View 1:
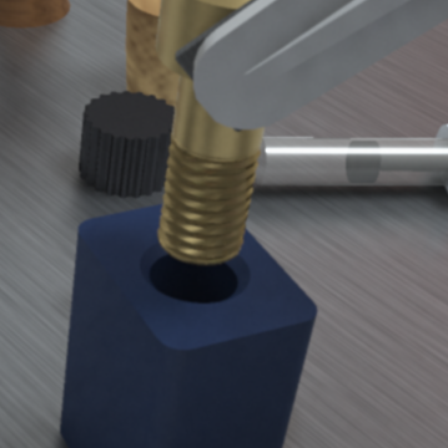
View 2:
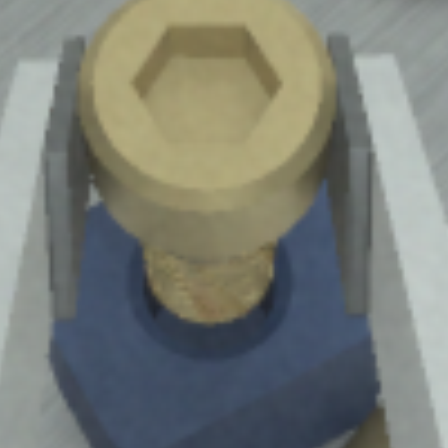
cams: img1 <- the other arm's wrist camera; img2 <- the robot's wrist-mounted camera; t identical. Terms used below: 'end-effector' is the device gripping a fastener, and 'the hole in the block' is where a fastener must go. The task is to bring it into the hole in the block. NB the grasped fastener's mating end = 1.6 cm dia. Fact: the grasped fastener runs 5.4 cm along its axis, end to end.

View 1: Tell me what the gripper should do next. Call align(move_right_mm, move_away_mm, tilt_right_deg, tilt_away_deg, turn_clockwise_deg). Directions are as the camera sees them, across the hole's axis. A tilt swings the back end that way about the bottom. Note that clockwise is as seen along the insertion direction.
align(0.0, 0.0, 0, 0, 0)
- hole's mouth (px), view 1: x=194, y=269
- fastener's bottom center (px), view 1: x=199, y=241
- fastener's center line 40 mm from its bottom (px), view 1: x=231, y=44
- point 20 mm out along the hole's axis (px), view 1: x=210, y=179
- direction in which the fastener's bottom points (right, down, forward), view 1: [-0.02, 0.76, 0.65]
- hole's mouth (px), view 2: x=209, y=281
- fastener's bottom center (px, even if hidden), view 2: x=209, y=264
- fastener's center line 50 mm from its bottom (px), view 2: x=207, y=98
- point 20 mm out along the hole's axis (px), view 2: x=209, y=227
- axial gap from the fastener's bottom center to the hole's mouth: 6 mm
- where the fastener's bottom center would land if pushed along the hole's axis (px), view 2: x=209, y=280
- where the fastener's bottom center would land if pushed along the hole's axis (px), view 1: x=194, y=269
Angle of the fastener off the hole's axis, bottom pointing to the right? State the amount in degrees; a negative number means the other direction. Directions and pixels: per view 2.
0.0
